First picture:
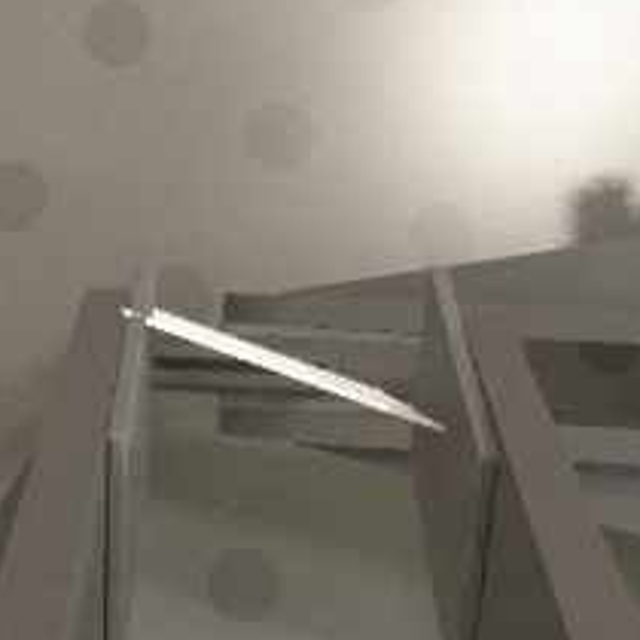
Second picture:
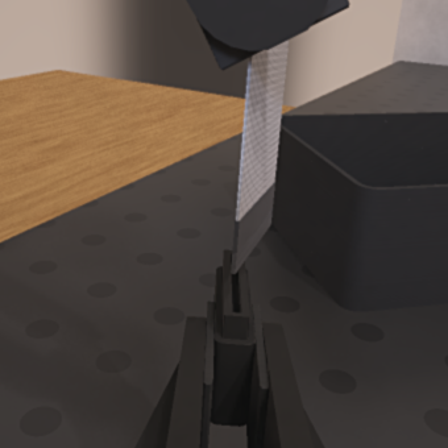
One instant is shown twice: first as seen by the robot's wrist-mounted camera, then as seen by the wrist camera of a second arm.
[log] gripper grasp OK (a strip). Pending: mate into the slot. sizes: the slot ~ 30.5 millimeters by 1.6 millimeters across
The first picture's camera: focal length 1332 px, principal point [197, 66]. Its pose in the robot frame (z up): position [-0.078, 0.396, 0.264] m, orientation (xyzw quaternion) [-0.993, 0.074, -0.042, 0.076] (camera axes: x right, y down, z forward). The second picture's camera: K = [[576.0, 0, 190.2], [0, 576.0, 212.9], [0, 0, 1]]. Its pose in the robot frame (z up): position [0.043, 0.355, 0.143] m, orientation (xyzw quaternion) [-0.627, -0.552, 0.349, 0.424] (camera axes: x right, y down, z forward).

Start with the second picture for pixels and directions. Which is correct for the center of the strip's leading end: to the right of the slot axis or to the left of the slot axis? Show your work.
Tip at [253, 246], slot at [235, 279]
Gap along the axis ≈ 10.4 mm
Pushed straight in, it lands at [248, 292]
Its miss has a component of 14.9 px right
Scale that way ≈ 4.71 px/mm
Offset = 14.9 / 4.71 = 3.2 mm
Answer: Right

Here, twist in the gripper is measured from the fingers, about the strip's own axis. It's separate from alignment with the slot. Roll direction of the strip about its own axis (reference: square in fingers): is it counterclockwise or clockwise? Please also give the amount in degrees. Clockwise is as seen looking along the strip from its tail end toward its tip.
Clockwise, 17°

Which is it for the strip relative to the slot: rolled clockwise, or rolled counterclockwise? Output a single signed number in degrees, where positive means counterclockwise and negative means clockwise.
-17

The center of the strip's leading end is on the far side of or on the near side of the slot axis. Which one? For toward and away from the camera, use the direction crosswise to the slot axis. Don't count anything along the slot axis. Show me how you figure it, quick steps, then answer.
Tip at [253, 246], slot at [235, 279]
Gap along the axis ≈ 10.4 mm
Pushed straight in, it lands at [248, 292]
Its miss has a component of 12.3 px to the near side
Scale that way ≈ 1.99 px/mm
Offset = 12.3 / 1.99 = 6.2 mm
Answer: Near side

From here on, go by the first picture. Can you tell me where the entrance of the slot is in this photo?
[212, 365]

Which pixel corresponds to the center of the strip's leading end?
[263, 350]

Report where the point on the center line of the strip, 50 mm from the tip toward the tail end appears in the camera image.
[281, 368]

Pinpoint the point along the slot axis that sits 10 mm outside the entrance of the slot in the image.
[212, 369]

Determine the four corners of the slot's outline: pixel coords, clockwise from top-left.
[100, 354], [326, 365], [325, 377], [99, 366]

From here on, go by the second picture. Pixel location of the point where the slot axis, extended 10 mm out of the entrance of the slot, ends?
[238, 236]

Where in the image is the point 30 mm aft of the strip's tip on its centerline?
[266, 96]

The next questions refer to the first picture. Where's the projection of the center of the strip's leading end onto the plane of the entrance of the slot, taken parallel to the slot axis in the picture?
[260, 347]
